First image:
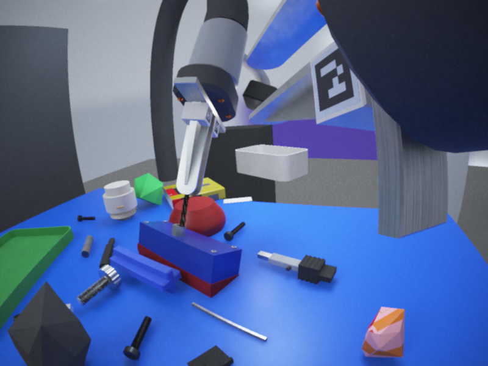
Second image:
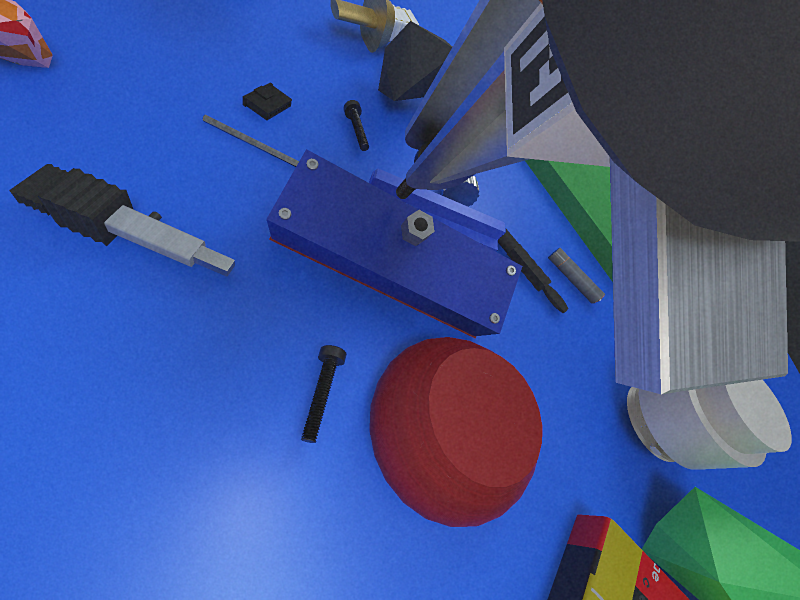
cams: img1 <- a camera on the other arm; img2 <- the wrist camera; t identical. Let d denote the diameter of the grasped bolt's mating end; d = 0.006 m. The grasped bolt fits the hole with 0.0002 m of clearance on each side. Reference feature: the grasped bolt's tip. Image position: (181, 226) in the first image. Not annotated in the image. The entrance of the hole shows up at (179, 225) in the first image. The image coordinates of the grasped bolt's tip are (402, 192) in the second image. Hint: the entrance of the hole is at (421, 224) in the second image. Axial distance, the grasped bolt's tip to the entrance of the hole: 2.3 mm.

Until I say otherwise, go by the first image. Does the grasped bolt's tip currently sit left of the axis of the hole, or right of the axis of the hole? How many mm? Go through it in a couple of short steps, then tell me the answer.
Tip at (181, 226), hole at (179, 225)
Gap along the axis ≈ 2.3 mm
Pushed straight in, it lands at (181, 229)
Its miss has a component of 2.6 px right
Scale that way ≈ 1.06 px/mm
Offset = 2.6 / 1.06 = 2.5 mm
=> right, 2.5 mm
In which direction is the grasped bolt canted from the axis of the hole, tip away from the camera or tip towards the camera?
towards
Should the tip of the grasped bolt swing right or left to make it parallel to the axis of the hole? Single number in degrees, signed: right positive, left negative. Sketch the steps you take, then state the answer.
Tip at (181, 226)
20 mm back along its center line: (185, 204)
If it were straight, that would be at (184, 204)
The difference has a component of 1.1 px right
At about 1.11 px/mm, that's 1.1 / 1.11 = 1.0 mm
Its tail end leans asin(1.0 / 20) = 3° that way, so its tip points left
=> 3
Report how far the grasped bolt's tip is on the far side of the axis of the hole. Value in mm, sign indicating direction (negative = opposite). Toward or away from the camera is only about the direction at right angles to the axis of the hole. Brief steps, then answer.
The first image: tip at (181, 226), hole at (179, 225)
The second image: tip at (402, 192), hole at (421, 224)
Let g be the gap along the axis, d the offset away from the first image's camera, and s the offset to the right in the first image
s ≈ 2.5 mm
In the first image it looks -1.1 mm out along the axis: 0.98 g + 0.22 d = -1.1
In the second image it looks -15.0 mm across the axis (right is positive): 0.92 d - 0.39 s = -15.0
Solving: g = 2.3 mm, d = -15.2 mm
=> -15.2
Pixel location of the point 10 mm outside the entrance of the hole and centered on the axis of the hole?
(180, 215)
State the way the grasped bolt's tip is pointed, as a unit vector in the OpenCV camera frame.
[-0.15, 0.98, -0.14]
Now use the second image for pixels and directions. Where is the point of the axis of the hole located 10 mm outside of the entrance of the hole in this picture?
(429, 215)
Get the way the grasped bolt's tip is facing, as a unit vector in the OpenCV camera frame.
[-0.28, 0.00, 0.96]
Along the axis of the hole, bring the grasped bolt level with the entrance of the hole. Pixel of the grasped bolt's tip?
(400, 194)
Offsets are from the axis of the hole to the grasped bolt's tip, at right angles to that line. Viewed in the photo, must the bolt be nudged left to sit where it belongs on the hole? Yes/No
No
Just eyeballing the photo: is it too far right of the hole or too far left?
It's too far left.
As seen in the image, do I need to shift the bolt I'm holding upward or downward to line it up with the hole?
downward
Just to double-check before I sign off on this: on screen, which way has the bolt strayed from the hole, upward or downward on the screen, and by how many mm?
Upward, 12.5 mm
